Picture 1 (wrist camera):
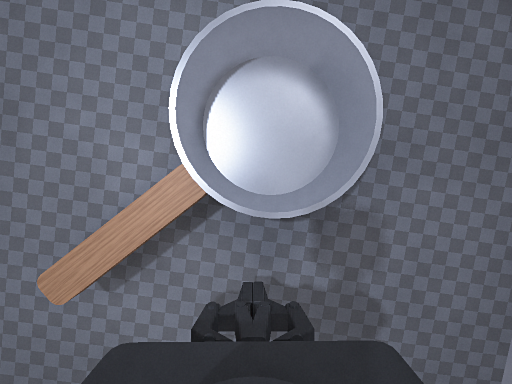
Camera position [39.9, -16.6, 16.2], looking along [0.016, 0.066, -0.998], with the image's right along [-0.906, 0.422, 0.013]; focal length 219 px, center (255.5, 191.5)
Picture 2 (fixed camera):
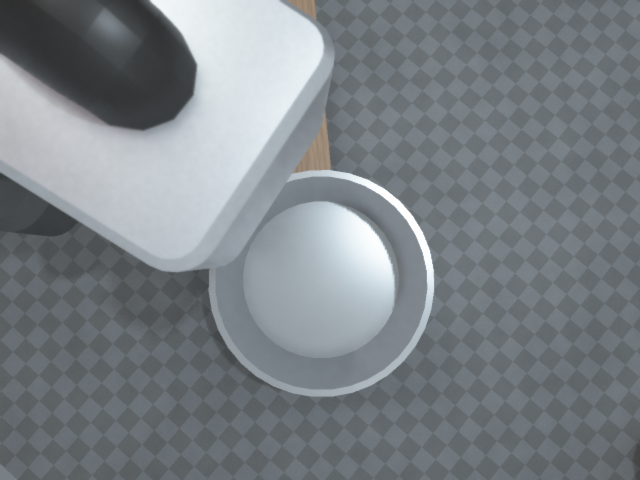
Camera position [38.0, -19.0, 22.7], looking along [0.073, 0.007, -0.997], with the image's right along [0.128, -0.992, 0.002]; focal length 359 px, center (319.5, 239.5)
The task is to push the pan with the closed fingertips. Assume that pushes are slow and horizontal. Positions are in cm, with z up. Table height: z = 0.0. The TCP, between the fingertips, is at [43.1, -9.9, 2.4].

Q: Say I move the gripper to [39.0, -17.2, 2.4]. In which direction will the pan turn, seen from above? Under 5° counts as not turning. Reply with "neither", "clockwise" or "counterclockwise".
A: neither

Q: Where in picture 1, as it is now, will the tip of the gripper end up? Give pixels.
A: [262, 161]

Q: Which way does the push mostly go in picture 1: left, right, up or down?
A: up

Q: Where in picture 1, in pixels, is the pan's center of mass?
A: [260, 133]

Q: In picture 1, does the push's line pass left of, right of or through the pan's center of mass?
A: Through it
